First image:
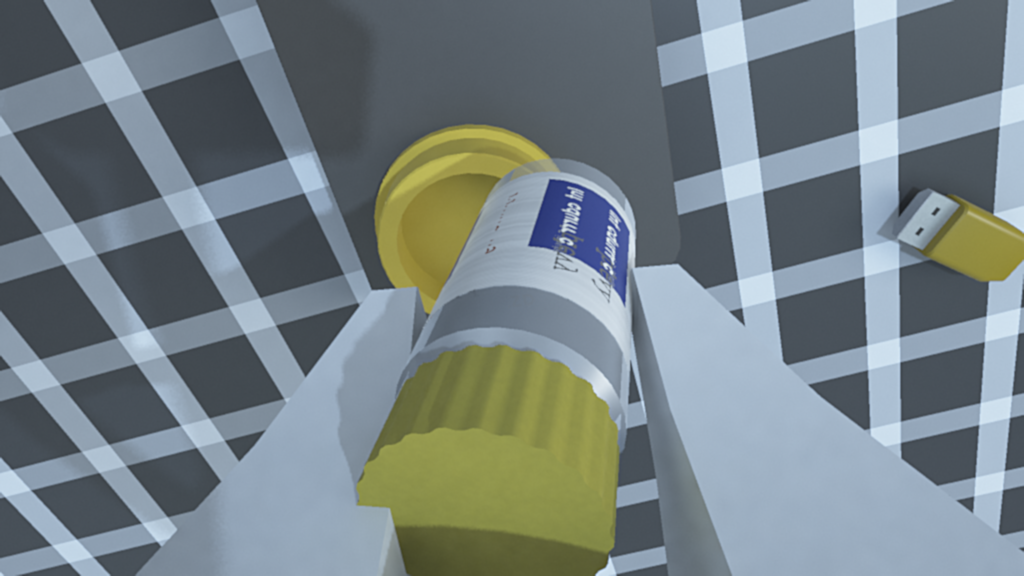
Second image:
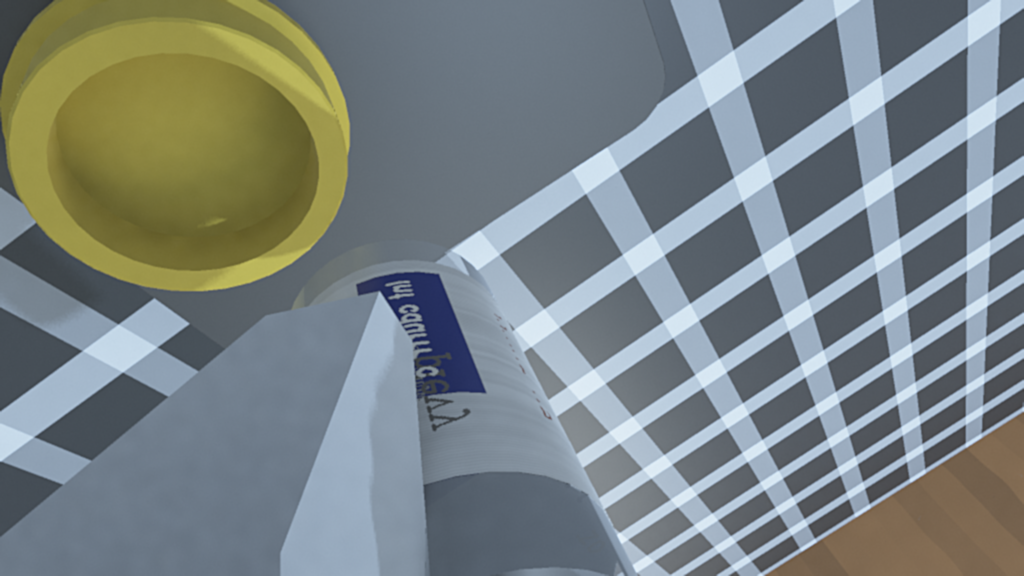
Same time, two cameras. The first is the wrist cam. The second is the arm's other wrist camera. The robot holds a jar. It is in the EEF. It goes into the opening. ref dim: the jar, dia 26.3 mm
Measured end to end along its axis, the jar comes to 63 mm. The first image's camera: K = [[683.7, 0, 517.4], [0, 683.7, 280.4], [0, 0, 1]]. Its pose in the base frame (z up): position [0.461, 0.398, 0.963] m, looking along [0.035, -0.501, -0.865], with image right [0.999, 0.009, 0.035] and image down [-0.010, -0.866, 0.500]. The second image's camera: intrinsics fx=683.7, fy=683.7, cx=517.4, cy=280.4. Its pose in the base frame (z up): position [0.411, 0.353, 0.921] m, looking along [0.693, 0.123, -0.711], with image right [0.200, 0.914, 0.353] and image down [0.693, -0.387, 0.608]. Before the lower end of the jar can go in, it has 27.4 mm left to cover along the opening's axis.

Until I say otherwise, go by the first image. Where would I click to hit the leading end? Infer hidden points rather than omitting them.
(558, 226)
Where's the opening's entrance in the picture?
(474, 245)
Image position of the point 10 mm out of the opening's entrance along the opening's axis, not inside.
(473, 267)
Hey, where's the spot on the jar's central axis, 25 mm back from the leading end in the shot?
(538, 305)
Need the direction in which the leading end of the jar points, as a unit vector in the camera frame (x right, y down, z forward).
[0.17, -0.52, 0.84]
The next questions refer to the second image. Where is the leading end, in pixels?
(394, 325)
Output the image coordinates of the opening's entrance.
(193, 173)
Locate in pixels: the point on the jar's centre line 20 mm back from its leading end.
(419, 426)
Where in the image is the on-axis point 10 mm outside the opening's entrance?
(194, 212)
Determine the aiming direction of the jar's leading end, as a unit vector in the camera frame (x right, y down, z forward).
[-0.28, -0.47, 0.84]
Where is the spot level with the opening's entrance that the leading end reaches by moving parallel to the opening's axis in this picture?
(355, 211)
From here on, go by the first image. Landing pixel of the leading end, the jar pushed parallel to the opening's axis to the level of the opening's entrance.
(547, 169)
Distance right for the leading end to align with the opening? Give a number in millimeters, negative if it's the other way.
-17
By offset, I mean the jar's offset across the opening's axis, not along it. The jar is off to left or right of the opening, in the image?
Right
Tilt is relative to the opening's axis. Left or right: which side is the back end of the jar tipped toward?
Left
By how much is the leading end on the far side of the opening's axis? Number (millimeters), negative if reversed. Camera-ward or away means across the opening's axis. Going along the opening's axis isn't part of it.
-17
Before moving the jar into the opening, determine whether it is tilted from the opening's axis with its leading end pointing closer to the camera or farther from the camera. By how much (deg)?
1 degree closer
